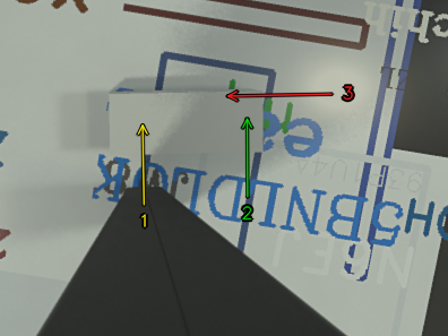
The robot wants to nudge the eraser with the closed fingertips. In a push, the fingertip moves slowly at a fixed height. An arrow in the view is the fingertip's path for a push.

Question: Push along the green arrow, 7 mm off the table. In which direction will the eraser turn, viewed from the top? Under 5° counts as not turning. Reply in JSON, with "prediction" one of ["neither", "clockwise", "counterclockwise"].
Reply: {"prediction": "counterclockwise"}
